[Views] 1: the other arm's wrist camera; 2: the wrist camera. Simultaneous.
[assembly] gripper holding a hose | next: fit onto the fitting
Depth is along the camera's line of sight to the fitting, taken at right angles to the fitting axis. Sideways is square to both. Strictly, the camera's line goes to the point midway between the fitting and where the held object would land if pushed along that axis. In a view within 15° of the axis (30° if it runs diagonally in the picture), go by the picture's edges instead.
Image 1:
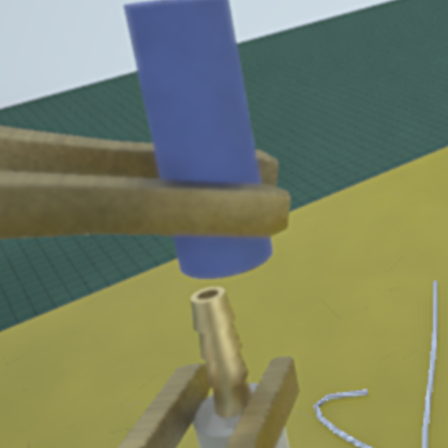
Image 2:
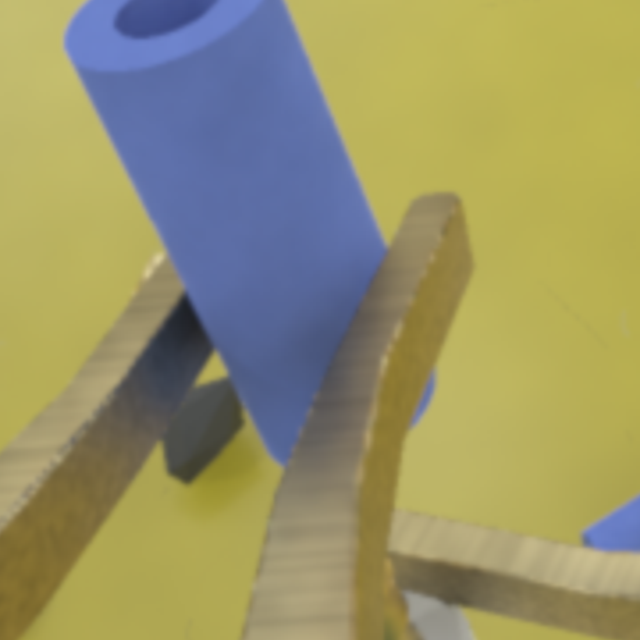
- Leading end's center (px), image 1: (227, 261)
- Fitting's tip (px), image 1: (207, 294)
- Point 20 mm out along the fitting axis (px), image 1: (168, 132)
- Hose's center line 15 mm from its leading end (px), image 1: (202, 133)
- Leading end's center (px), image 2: (351, 403)
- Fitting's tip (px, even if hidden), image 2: (314, 506)
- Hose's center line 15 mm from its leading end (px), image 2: (264, 214)
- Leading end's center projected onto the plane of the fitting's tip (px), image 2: (373, 456)
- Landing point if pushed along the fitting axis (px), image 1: (236, 298)

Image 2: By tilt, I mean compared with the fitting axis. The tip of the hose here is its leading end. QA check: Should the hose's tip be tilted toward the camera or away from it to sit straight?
The tip should be tilted 3° away from the camera.

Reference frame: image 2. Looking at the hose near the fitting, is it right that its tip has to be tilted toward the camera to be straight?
No

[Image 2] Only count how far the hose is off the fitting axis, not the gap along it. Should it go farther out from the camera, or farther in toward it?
Farther in toward the camera, 1.2 mm.

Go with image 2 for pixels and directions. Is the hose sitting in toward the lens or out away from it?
out

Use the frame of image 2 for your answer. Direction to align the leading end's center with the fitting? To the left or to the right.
Left

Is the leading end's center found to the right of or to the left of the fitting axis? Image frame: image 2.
Right

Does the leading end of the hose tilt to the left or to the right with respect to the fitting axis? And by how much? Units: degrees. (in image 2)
1° right
